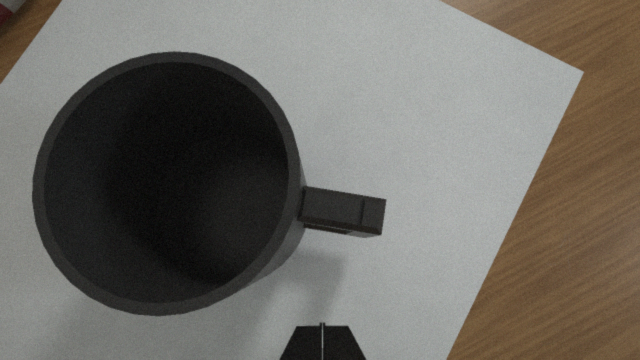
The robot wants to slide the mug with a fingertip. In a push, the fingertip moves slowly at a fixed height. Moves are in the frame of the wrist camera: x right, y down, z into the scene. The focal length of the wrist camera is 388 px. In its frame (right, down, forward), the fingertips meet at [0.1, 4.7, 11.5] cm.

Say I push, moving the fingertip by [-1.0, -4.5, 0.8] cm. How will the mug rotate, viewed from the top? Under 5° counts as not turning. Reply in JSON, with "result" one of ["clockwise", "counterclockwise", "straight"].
{"result": "counterclockwise"}
